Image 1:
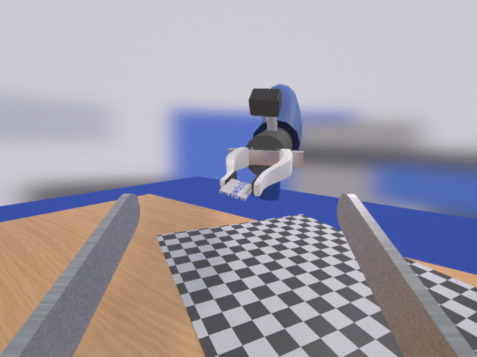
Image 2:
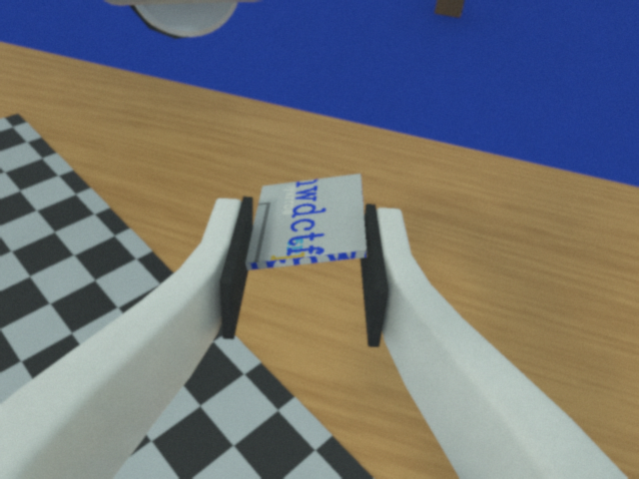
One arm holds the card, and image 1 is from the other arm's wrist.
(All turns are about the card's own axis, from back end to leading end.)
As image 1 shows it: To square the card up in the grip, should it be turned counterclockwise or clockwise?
Counterclockwise
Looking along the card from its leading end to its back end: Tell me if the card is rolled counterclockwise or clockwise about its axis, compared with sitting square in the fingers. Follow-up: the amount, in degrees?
12.4 degrees clockwise
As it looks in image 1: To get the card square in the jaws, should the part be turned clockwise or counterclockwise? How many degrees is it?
12.4 degrees counterclockwise
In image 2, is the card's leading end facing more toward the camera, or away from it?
Away
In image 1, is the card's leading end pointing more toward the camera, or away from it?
Toward
